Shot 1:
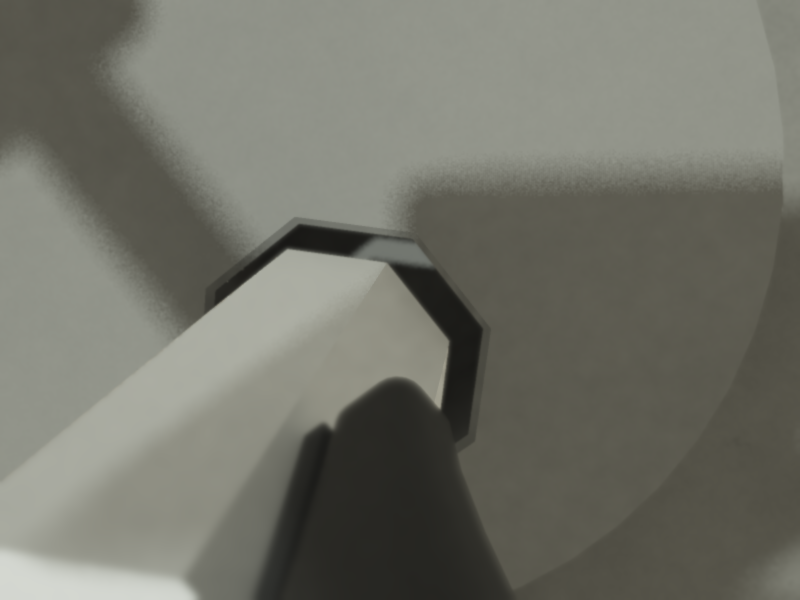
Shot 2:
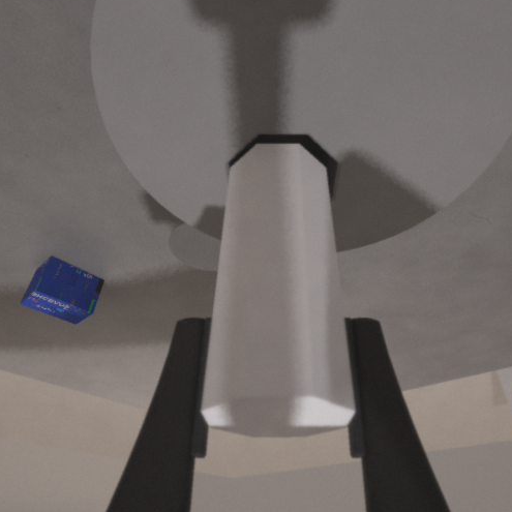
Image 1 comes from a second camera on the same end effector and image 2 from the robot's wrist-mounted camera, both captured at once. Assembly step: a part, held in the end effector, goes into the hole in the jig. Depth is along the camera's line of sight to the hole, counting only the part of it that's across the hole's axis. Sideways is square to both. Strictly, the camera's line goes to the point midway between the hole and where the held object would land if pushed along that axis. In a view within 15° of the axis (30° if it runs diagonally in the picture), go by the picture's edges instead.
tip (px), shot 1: (325, 370)
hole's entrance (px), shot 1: (340, 365)
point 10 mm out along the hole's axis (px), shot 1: (325, 390)
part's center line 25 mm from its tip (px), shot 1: (278, 447)
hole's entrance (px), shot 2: (282, 182)
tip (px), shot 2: (278, 183)
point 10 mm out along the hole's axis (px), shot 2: (283, 203)
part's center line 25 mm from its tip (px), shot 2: (278, 240)
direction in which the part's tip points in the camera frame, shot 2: [0.00, -0.79, 0.61]
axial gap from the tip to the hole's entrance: 1.3 mm
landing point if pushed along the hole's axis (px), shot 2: (278, 180)
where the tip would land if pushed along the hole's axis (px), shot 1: (327, 367)
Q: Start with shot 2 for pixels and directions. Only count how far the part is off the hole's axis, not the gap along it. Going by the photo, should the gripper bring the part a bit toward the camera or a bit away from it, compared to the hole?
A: A bit away from the camera, 0.7 mm.
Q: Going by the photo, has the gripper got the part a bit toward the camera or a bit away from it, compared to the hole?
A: A bit toward the camera, 0.7 mm.
